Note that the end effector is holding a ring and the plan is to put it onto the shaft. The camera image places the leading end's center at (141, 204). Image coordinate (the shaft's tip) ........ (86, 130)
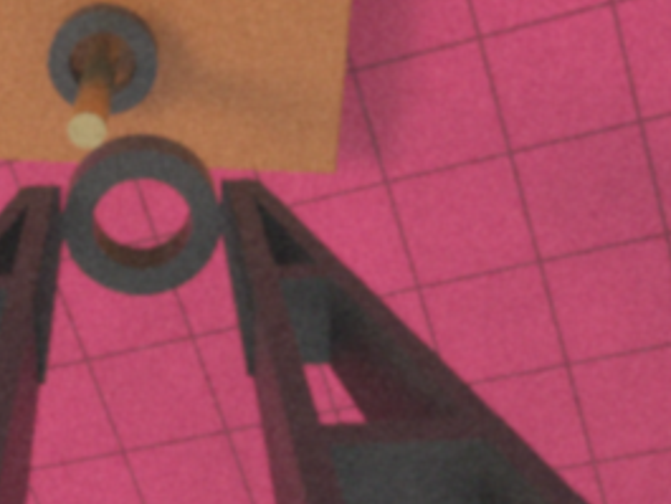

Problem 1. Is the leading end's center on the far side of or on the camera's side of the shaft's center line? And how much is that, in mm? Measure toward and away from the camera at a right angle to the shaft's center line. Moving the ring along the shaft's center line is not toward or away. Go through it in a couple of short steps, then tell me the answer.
Leading end at (141, 204), shaft at (86, 130)
Gap along the axis ≈ 25.6 mm
Pushed straight on, it lands at (148, 129)
Its miss has a component of 11.4 px towards the camera
Scale that way ≈ 5.85 px/mm
Offset = 11.4 / 5.85 = 1.9 mm
So: camera's side, 1.9 mm
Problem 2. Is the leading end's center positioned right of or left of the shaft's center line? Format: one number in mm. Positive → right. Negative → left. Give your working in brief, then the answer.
Leading end at (141, 204), shaft at (86, 130)
Gap along the axis ≈ 25.6 mm
Pushed straight on, it lands at (148, 129)
Its miss has a component of 60.8 px right
Scale that way ≈ 6.34 px/mm
Offset = 60.8 / 6.34 = 9.6 mm
So: 9.6
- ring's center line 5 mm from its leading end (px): (142, 221)
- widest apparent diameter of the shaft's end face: 38 px
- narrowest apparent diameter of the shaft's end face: 35 px
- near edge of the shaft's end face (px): (89, 113)
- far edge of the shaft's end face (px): (84, 148)
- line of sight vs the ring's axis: 26 degrees
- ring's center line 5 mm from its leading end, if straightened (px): (139, 222)
